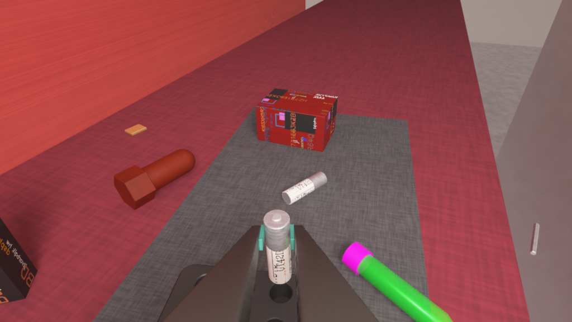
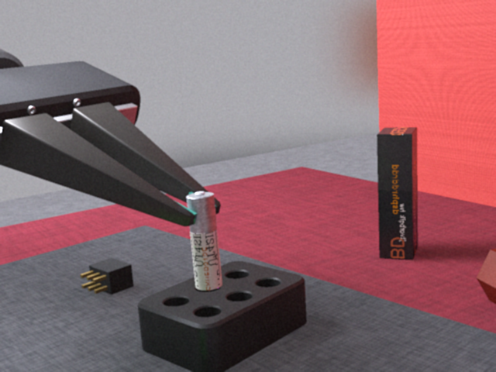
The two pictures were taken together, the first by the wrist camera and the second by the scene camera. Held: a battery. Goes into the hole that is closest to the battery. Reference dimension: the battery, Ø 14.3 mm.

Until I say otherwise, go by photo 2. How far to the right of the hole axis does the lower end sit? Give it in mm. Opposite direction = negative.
1.9
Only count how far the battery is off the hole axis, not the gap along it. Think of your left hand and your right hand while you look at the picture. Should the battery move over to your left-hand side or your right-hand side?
It should move over to the left-hand side.
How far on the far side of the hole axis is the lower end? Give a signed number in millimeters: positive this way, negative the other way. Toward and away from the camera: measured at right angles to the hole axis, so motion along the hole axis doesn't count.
-1.4
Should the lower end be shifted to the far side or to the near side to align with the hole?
Far side
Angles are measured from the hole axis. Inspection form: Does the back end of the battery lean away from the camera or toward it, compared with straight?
The back end leans 2° away from the camera.
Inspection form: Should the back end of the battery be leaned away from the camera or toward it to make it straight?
The back end should be leaned 2° toward the camera.
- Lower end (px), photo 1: (280, 274)
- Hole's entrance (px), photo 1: (280, 291)
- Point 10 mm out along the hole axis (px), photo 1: (280, 282)
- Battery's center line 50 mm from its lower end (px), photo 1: (276, 218)
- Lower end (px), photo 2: (209, 286)
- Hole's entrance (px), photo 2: (207, 311)
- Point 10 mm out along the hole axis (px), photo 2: (206, 293)
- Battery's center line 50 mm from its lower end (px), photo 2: (200, 194)
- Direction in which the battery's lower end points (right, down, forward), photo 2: [0.08, 0.98, 0.20]
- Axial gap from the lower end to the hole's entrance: 14.8 mm
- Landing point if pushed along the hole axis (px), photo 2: (211, 311)
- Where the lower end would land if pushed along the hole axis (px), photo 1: (280, 288)
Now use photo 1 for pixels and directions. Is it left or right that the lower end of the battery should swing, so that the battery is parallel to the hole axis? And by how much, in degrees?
Left, 1°
